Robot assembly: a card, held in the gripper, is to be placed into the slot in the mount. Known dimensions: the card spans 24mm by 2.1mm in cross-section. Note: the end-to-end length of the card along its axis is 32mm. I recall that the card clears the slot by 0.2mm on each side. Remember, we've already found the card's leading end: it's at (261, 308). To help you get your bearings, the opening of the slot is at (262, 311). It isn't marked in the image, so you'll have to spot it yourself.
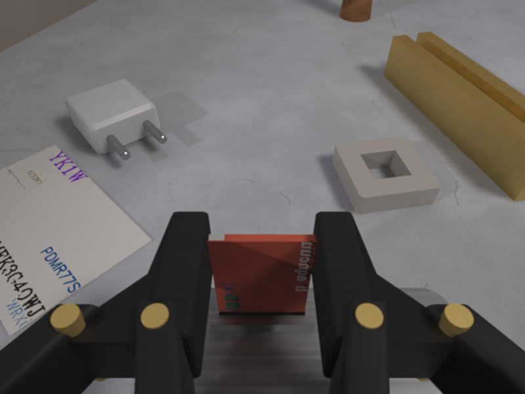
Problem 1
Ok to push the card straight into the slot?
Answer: Yes. It's lined up and straight, so slide it straight in.

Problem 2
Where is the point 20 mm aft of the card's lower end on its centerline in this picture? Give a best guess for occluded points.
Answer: (262, 268)

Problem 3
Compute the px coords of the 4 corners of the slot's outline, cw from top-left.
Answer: (219, 307), (304, 307), (305, 315), (218, 315)

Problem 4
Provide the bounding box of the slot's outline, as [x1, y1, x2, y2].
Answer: [218, 307, 305, 315]

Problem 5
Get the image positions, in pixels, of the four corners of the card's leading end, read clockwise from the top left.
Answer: (219, 305), (304, 305), (304, 312), (218, 312)

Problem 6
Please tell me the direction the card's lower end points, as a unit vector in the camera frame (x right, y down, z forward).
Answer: [0.00, 0.71, 0.71]

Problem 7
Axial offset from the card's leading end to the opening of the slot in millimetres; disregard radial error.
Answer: 1.6 mm

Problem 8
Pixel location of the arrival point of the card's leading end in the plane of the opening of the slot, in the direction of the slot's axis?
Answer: (261, 311)
